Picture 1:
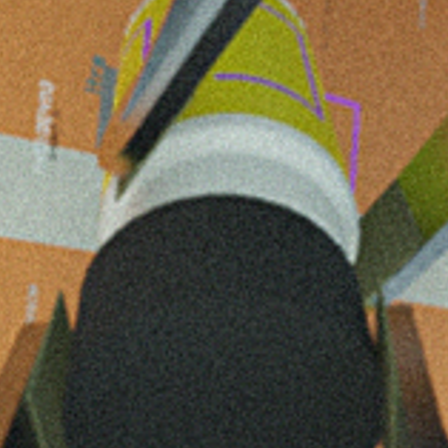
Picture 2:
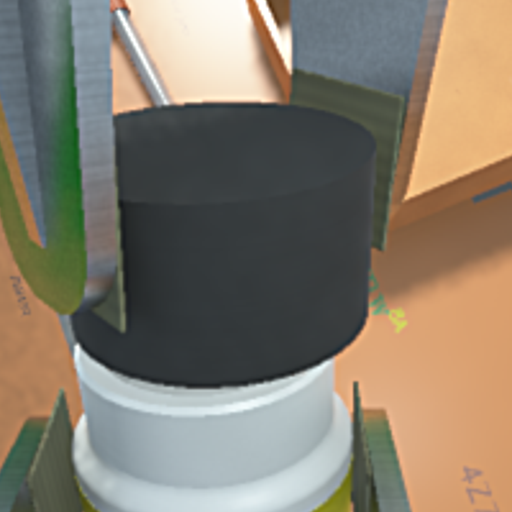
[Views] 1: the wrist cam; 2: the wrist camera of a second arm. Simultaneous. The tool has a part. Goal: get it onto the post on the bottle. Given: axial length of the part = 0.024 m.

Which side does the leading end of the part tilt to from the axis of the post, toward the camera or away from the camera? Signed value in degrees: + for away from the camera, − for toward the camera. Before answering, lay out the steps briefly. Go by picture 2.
If it were straight, the part would be seen about 62° from end-on
It's seen about 62° from end-on
Its rear end leans 62 - 62 = 0°
=> 0
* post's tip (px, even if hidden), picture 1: (235, 303)
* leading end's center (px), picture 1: (221, 313)
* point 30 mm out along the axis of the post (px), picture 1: (245, 442)
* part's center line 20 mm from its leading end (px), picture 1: (226, 405)
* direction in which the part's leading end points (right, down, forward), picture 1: [-0.11, -0.63, 0.77]
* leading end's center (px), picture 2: (221, 309)
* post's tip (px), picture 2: (205, 336)
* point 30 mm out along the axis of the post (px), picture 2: (187, 129)
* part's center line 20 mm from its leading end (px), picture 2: (211, 172)
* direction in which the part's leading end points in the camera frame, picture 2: [0.02, 0.82, 0.57]
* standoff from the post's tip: 4.4 mm
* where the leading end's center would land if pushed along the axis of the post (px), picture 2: (223, 335)
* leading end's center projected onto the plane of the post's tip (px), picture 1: (220, 296)

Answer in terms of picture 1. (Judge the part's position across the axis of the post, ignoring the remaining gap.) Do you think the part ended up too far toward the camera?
Yes
